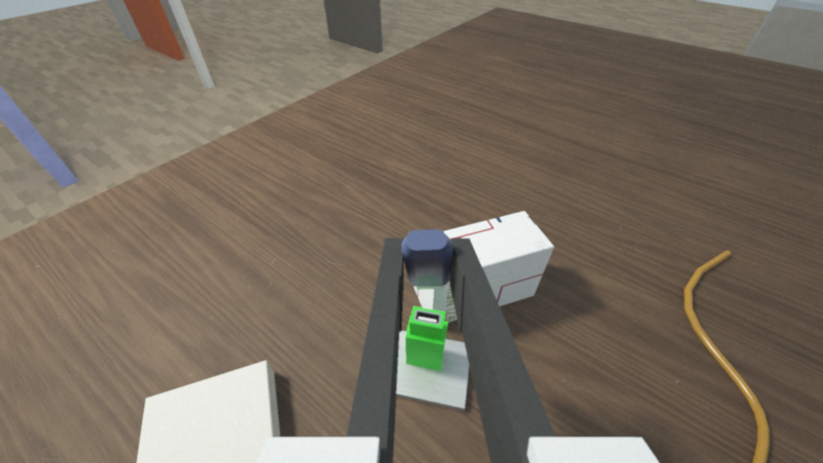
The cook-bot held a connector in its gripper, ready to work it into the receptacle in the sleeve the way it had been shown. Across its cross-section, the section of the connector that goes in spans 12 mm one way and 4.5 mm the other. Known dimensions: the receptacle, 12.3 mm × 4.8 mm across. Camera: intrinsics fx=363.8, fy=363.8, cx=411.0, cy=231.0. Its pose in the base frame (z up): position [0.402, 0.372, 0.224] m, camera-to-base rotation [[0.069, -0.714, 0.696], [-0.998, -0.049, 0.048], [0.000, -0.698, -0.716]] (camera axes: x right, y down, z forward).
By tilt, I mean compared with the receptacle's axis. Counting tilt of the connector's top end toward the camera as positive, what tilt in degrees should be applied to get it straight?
-18.3°

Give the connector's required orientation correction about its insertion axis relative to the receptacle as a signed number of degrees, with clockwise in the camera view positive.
11.9°

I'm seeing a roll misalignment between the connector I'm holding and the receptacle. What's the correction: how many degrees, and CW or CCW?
11.9° CW

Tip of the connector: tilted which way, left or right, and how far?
2.2° to the right

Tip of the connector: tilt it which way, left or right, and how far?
2.2° to the left

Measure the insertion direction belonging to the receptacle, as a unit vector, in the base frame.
[0.00, 0.00, -1.00]

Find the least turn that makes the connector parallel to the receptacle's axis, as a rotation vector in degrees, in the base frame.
[3, 18, 0]

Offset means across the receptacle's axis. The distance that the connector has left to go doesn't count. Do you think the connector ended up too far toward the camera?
Yes

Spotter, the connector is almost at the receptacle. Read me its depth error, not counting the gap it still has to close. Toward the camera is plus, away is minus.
+3.6 mm

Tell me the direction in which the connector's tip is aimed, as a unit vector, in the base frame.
[0.31, -0.04, -0.95]
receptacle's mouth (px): [427, 317]
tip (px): [429, 284]
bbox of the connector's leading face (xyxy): [416, 279, 442, 289]
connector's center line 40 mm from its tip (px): [427, 250]
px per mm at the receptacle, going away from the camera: 1.6
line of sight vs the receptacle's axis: 31.1°
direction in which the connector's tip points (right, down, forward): [0.06, 0.44, 0.90]
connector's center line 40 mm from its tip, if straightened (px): [433, 222]
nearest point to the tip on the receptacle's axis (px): [430, 278]
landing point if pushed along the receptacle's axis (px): [427, 323]
